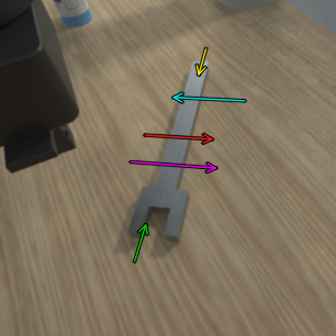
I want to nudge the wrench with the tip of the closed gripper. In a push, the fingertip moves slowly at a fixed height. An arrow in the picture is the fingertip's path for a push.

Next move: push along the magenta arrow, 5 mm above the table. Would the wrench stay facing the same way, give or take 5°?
No.
